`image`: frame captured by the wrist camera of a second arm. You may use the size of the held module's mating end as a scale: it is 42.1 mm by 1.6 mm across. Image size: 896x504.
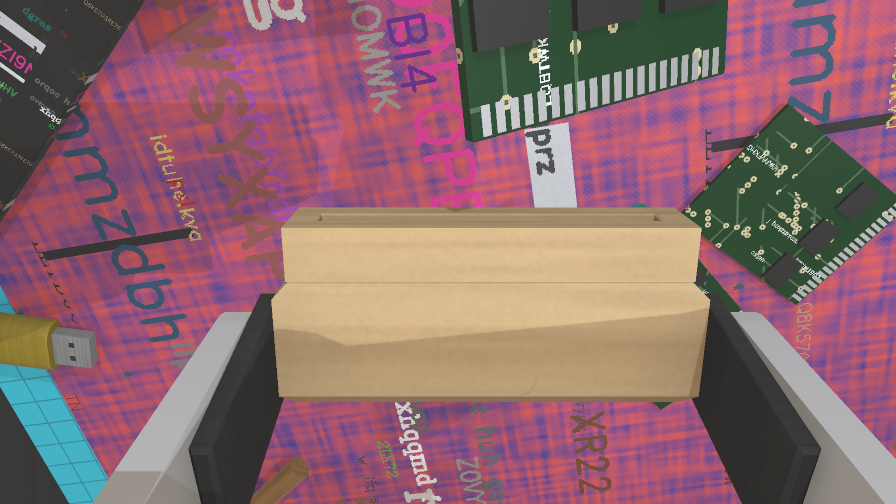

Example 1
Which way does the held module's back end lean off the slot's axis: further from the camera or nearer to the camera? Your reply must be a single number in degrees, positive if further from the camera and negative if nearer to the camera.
-8

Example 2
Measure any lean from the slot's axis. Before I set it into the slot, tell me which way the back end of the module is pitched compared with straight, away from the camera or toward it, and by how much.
Toward the camera by 8°

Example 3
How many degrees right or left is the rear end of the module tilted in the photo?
5° left.

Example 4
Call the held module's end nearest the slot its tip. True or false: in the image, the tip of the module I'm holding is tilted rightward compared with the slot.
True

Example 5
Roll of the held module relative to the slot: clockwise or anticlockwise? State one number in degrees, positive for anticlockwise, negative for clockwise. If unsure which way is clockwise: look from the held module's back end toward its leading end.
30

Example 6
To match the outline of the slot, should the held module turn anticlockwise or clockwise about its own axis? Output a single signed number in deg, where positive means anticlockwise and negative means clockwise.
-30

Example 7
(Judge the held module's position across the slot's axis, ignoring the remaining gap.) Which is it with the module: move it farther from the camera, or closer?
Move it closer to the camera, 5.3 mm.

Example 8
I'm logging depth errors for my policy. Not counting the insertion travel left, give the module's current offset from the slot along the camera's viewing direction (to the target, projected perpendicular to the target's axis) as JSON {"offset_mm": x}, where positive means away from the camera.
{"offset_mm": 5.3}
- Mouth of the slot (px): (488, 217)
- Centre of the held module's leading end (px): (607, 104)
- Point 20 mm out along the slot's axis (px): (491, 56)
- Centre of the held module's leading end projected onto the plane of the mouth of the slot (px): (600, 211)
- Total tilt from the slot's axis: 10°
